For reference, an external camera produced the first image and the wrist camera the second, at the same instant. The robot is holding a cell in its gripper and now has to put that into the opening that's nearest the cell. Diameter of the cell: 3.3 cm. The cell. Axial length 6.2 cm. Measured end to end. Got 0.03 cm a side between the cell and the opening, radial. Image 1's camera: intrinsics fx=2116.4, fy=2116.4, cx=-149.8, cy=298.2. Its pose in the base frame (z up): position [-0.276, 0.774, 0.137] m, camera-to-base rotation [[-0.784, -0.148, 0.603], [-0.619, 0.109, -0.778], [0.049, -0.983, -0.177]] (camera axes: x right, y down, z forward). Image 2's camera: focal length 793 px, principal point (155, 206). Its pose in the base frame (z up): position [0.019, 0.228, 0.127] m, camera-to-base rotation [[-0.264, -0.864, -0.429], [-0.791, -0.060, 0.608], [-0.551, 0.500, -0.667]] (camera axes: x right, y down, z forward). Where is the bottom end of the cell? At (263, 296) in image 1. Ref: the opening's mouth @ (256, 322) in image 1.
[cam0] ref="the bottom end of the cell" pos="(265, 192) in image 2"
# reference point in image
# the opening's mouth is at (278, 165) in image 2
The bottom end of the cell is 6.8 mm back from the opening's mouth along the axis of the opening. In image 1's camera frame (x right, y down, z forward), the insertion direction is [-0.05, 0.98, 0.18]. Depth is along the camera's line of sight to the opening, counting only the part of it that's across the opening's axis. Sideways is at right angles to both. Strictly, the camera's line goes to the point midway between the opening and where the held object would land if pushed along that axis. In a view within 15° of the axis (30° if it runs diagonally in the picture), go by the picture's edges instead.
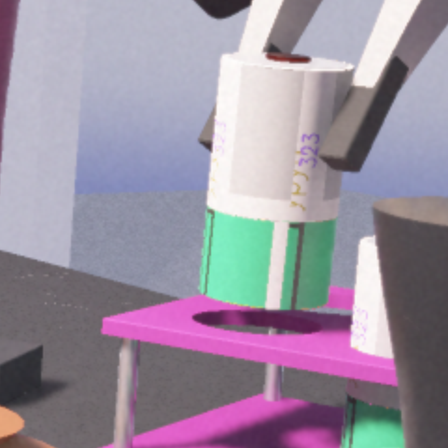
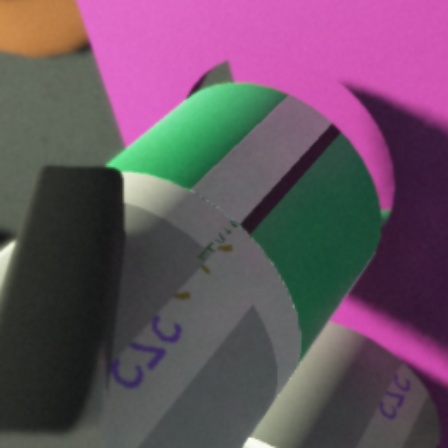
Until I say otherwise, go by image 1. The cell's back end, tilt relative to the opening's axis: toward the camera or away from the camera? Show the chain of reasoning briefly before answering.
If it were straight, the cell would be seen about 81° from end-on
It's seen about 78° from end-on
Its back end leans 81 - 78 = 3° toward the camera, so its leading end points away from the camera
So: toward

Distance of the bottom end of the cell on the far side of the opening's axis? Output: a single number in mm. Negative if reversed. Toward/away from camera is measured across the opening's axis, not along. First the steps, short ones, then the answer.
Image 1: leading end at (263, 296), opening at (256, 322)
Image 2: leading end at (265, 192), opening at (278, 165)
Let g be the gap along the axis, d the offset away from image 1's camera, and s the offset to the right in image 1
s ≈ 1.0 mm
In image 1 it looks 6.9 mm out along the axis: 0.98 g + 0.18 d = 6.9
In image 2 it looks 3.8 mm out along the axis: 0.64 g - 0.74 d + 0.19 s = 3.8
Solving: g = 6.8 mm, d = 1.0 mm
So: 1.0

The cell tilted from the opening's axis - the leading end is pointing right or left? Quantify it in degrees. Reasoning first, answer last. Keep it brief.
Leading end at (263, 296)
50 mm back along its center line: (283, 104)
If it were straight, that would be at (279, 102)
The difference has a component of 3.9 px right
At about 4.01 px/mm, that's 3.9 / 4.01 = 1.0 mm
Its back end leans asin(1.0 / 50) = 1° that way, so its leading end points left
So: left, 1°

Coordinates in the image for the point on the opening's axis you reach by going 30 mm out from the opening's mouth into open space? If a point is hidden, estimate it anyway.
(266, 207)

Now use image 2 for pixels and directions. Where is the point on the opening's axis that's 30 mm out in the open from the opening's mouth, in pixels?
(163, 285)

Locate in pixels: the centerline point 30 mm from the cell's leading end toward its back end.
(137, 331)

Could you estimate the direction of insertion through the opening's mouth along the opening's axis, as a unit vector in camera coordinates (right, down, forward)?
[0.55, -0.50, 0.67]

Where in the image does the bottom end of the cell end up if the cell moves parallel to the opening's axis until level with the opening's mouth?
(287, 168)

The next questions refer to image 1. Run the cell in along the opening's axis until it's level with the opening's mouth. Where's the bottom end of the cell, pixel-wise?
(260, 322)

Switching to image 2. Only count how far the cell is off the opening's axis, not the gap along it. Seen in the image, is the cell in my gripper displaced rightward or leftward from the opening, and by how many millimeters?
Rightward, 1.2 mm

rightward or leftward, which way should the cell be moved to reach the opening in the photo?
leftward
